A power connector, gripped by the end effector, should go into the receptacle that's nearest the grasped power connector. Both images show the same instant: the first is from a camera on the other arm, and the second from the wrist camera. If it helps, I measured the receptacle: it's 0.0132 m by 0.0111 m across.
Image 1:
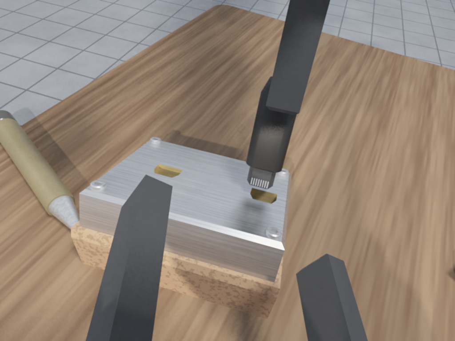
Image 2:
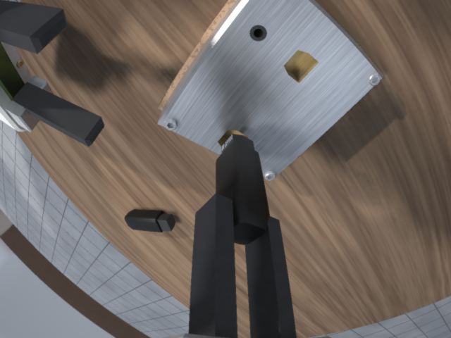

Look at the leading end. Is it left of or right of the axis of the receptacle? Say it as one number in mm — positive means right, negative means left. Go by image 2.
+2
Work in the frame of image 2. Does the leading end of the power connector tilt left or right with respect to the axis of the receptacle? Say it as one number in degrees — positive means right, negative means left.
-1
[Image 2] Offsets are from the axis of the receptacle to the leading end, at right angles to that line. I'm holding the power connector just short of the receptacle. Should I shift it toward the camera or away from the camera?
I should shift it away from the camera.
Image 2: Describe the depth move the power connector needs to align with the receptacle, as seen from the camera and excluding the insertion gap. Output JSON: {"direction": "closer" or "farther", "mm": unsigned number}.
{"direction": "farther", "mm": 3}
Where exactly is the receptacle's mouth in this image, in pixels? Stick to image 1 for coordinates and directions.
(263, 196)
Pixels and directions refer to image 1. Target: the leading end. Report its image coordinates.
(259, 182)
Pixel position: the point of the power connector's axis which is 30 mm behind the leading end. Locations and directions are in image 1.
(274, 123)
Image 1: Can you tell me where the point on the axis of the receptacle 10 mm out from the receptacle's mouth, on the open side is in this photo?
(268, 178)
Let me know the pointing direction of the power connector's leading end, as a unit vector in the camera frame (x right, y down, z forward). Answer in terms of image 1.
[-0.17, 0.89, 0.42]
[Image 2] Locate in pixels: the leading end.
(236, 144)
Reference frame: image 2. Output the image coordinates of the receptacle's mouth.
(231, 140)
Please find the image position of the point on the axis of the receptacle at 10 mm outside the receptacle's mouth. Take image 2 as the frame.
(232, 153)
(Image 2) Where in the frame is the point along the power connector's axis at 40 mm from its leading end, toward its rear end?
(242, 213)
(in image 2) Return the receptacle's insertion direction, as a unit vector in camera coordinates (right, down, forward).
[-0.01, -0.69, 0.72]
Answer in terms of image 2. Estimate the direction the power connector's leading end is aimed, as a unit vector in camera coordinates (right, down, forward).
[-0.03, -0.69, 0.72]
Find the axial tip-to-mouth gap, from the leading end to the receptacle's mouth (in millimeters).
7 mm
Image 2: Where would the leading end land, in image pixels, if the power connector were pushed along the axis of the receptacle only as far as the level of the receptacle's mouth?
(235, 136)
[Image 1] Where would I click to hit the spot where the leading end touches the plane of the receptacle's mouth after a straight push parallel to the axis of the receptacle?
(256, 194)
